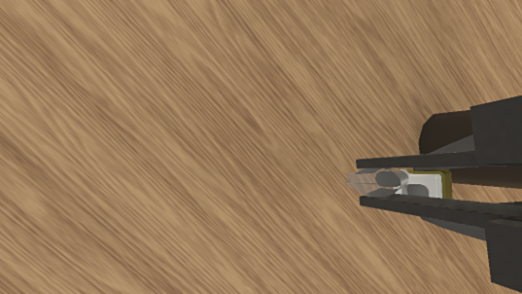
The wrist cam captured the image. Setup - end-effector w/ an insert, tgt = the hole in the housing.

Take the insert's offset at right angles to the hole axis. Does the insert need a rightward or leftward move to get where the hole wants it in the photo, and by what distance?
Rightward, 3.4 mm
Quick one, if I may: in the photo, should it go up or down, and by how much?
Down, 9.4 mm
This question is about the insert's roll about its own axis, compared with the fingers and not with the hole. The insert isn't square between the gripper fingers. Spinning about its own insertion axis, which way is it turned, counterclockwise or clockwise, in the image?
clockwise
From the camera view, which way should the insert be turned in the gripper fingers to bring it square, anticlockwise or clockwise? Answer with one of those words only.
anticlockwise
